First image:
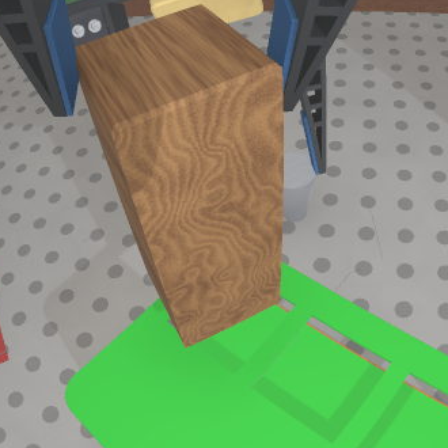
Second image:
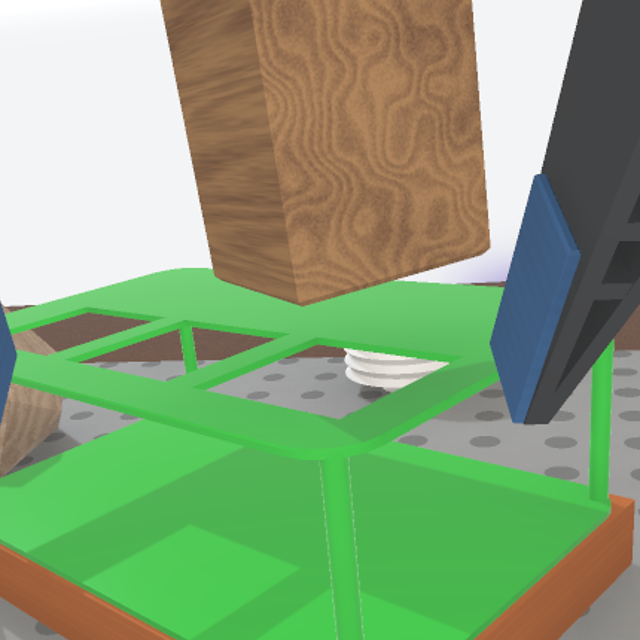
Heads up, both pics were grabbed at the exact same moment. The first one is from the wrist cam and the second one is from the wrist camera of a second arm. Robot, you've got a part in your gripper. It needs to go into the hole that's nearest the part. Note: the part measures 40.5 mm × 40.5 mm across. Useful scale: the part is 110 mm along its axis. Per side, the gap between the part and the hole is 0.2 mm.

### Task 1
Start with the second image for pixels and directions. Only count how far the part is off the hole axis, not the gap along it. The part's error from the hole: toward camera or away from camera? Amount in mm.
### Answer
Toward camera, 1.9 mm.
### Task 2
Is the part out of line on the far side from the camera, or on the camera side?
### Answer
On the camera side, 1.9 mm.
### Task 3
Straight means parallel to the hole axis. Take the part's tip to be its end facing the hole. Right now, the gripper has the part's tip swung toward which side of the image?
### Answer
Right
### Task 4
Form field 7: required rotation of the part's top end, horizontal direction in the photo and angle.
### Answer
Right, 3°
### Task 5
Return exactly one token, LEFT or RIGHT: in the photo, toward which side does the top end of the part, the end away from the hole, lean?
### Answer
LEFT
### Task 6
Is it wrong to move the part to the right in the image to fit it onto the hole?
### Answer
Yes
